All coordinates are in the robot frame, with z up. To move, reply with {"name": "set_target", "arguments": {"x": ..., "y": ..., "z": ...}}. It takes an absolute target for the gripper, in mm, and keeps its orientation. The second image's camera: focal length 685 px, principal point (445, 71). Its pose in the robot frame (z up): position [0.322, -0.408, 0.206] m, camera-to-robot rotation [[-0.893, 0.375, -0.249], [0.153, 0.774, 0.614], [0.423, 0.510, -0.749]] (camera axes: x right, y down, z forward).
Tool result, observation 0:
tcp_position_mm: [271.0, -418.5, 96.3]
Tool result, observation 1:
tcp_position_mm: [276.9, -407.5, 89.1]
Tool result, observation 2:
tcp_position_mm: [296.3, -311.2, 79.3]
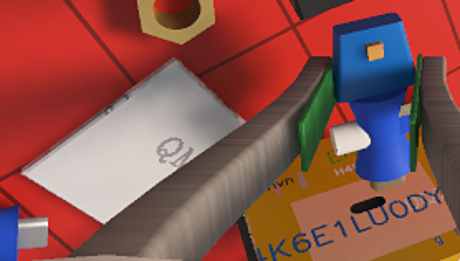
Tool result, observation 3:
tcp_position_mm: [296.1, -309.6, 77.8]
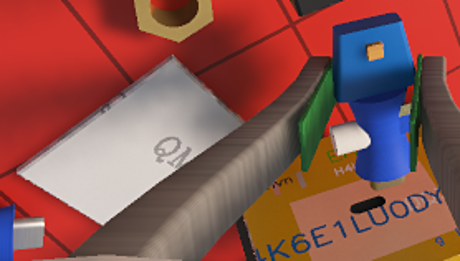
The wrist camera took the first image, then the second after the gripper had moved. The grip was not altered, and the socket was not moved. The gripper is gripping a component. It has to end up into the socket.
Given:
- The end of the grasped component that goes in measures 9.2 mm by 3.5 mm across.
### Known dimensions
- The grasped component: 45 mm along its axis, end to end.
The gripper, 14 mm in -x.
{"name": "set_target", "arguments": {"x": 282.1, "y": -309.6, "z": 77.8}}

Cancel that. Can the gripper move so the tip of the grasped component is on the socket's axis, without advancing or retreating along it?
{"name": "set_target", "arguments": {"x": 301.2, "y": -310.4, "z": 75.2}}
